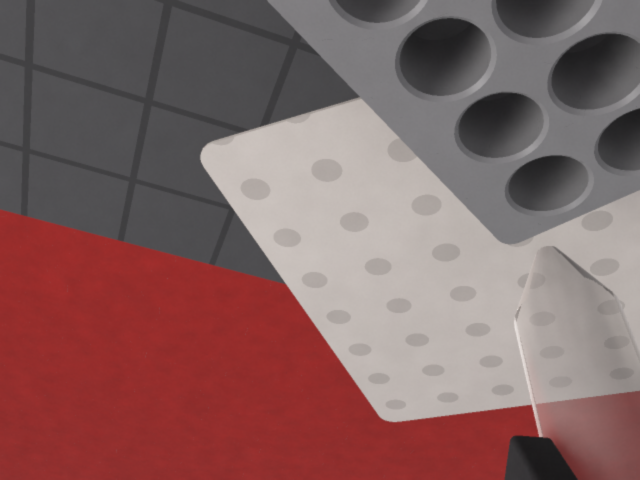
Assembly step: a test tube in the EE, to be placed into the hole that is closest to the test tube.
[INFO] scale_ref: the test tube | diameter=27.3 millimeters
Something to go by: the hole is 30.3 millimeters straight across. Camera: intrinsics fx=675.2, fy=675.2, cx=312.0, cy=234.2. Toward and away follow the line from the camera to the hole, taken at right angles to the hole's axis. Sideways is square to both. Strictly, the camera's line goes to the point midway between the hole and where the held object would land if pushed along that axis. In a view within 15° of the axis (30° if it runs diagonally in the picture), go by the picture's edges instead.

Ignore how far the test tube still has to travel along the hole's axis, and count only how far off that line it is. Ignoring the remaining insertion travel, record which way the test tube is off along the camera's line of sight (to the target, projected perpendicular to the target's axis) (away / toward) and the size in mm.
Toward, 5 mm
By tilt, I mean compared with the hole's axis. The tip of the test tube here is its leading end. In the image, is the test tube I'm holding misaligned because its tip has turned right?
No
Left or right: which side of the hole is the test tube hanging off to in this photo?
right
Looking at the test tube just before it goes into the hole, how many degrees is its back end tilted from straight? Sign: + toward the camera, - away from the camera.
+6°
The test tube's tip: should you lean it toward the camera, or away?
toward
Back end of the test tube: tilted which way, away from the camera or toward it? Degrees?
Toward the camera, 6°
